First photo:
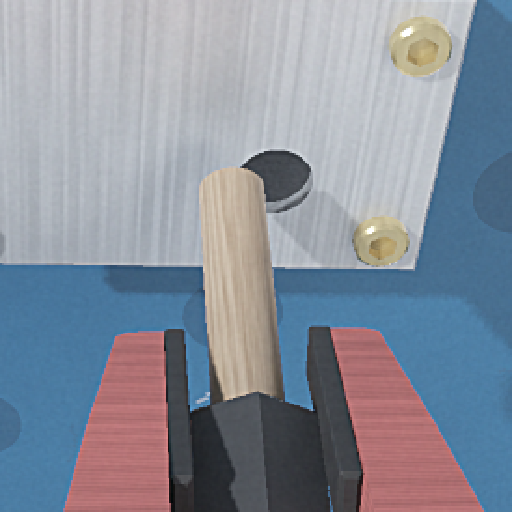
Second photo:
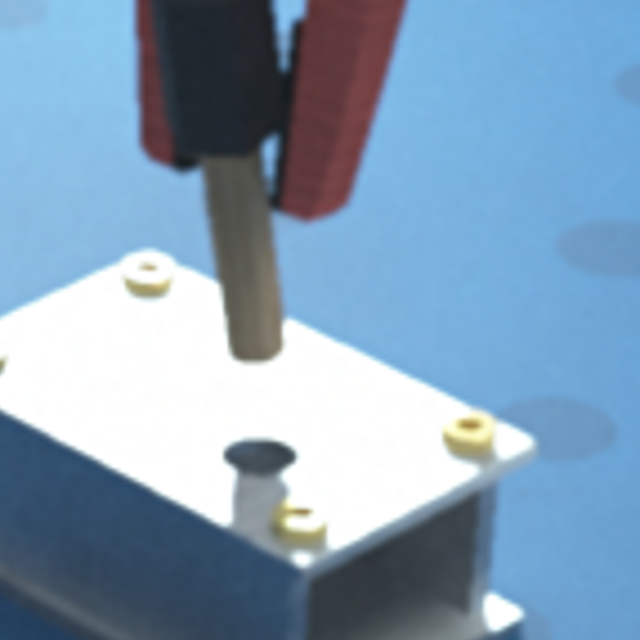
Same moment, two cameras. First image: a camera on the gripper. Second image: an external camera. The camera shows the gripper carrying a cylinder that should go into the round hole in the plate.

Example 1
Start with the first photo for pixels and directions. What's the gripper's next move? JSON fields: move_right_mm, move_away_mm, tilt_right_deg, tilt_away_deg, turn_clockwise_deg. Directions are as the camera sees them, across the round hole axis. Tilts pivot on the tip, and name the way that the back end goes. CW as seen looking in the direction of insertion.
{"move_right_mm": 4.9, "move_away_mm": 6.8, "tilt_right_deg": 3, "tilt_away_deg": -11, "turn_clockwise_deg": 0}
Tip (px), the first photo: (231, 189)
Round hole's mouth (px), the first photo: (274, 182)
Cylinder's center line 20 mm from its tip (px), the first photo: (243, 342)
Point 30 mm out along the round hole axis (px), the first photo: (307, 364)
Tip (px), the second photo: (256, 348)
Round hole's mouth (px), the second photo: (259, 455)
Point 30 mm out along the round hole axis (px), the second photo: (271, 212)
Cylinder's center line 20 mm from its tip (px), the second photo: (237, 201)
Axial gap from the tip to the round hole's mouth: 8.9 mm
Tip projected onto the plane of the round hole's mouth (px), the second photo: (253, 417)
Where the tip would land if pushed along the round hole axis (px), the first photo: (225, 142)
